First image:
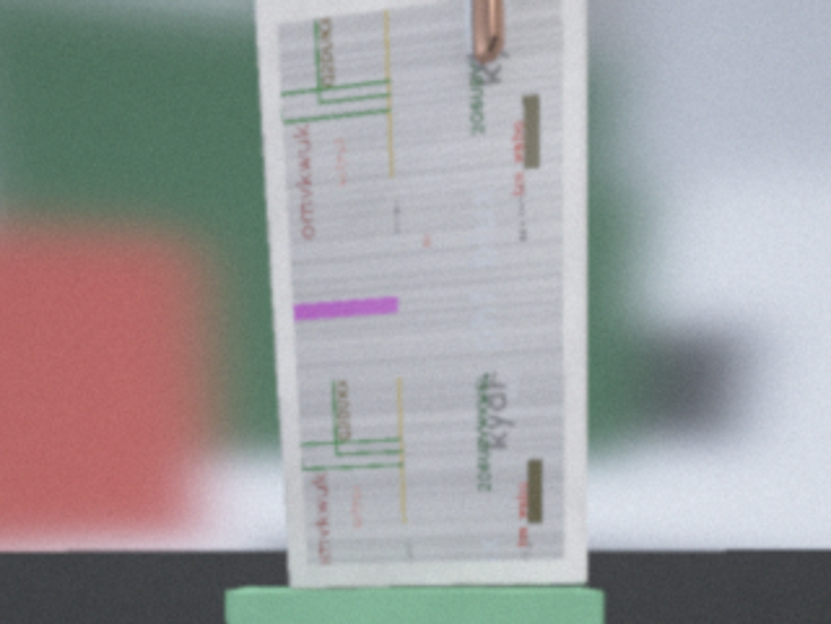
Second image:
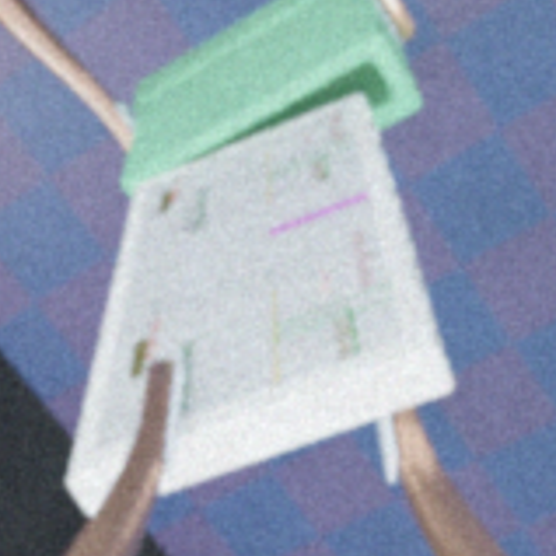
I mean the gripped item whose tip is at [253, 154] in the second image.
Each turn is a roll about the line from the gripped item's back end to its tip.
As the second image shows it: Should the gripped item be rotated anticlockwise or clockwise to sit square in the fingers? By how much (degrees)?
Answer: 24 degrees clockwise
